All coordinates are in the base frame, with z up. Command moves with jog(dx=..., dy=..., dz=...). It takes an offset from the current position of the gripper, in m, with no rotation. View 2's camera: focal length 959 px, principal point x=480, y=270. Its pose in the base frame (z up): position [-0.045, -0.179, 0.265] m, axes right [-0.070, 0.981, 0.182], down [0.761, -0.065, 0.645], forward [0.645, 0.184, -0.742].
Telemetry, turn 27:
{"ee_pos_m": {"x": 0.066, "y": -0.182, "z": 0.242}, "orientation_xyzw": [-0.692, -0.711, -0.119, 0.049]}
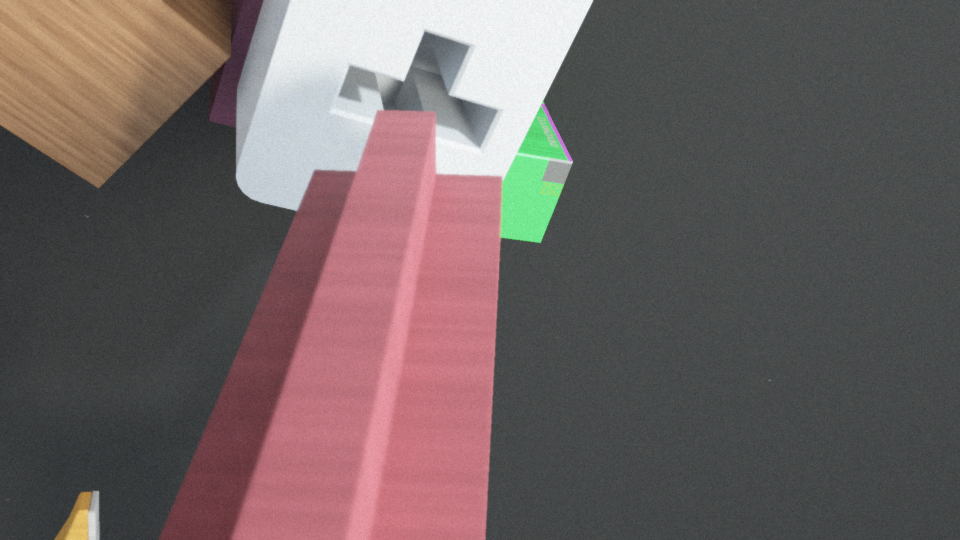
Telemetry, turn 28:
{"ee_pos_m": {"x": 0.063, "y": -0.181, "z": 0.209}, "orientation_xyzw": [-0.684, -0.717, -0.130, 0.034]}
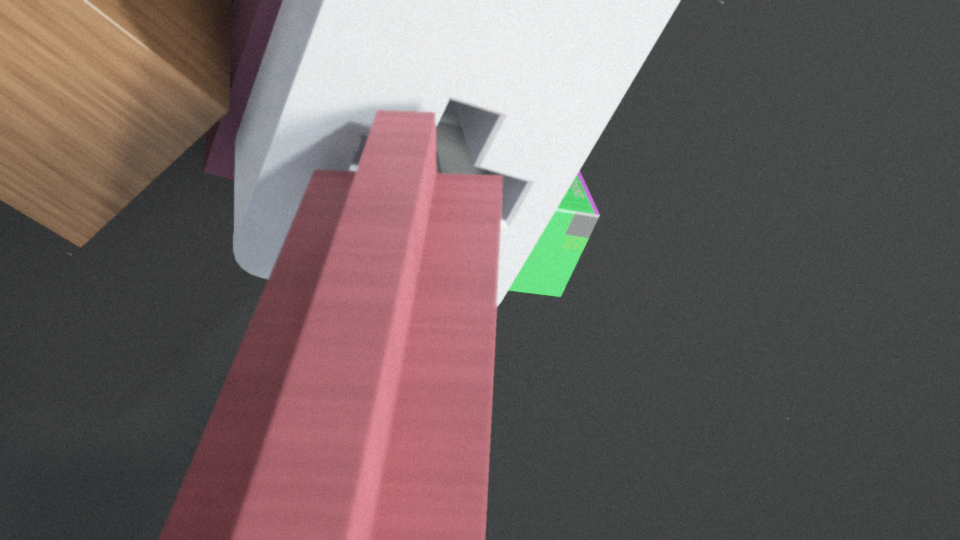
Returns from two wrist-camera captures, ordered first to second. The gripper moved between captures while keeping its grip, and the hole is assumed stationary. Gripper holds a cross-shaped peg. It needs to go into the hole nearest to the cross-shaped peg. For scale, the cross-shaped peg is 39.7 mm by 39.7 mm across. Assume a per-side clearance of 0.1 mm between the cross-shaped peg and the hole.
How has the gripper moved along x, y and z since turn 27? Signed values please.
{"x": -0.003, "y": 0.001, "z": -0.033}

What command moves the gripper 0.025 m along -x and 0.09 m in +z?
jog(dx=-0.025, dy=0.000, dz=0.090)

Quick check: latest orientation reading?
[-0.684, -0.717, -0.130, 0.034]
